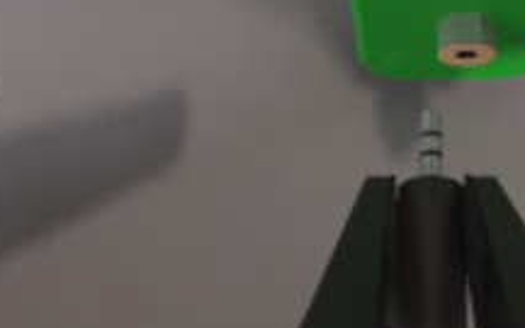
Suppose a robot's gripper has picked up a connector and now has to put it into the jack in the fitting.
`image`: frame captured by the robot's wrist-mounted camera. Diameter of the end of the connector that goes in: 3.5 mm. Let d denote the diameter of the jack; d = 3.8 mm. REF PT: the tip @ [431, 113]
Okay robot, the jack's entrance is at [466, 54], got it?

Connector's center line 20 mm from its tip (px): [431, 227]
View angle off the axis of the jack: 68°
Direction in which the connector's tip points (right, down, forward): [0.01, -0.77, 0.64]
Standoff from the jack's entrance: 11 mm
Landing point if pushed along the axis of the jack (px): [430, 47]

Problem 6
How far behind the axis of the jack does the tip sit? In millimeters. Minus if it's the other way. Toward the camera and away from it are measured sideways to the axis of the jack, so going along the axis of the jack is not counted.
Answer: -3

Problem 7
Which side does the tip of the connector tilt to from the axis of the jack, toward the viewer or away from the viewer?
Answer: Away

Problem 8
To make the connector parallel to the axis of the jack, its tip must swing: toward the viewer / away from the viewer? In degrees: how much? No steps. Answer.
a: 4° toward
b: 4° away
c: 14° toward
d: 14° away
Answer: c

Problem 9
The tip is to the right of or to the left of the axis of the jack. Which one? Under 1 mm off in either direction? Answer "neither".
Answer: Left

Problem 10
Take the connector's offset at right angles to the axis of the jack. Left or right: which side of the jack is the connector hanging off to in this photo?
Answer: left
